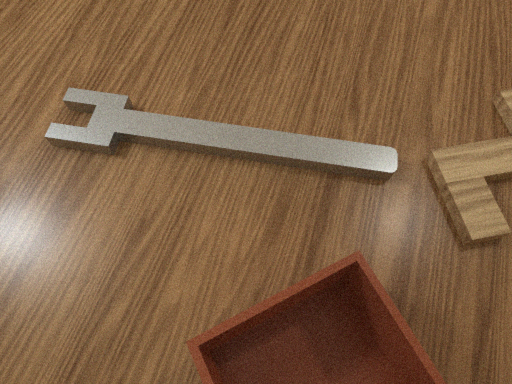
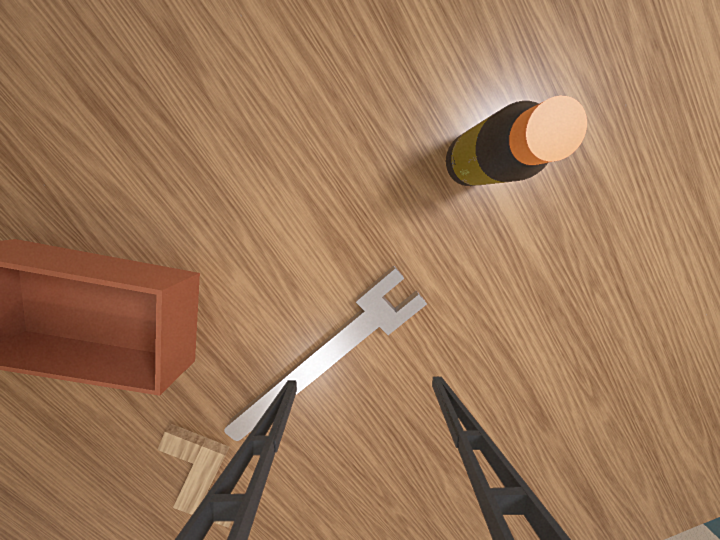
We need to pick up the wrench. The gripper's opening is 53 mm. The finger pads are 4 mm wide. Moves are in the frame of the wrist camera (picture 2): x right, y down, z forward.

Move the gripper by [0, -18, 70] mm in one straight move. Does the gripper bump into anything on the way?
No.

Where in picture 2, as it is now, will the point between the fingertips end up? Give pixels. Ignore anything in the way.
[362, 310]

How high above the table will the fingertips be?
76 mm

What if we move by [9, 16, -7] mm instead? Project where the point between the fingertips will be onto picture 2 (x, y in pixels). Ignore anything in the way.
[389, 434]

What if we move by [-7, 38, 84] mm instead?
[352, 387]

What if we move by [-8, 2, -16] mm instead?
[342, 408]

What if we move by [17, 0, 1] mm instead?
[406, 381]
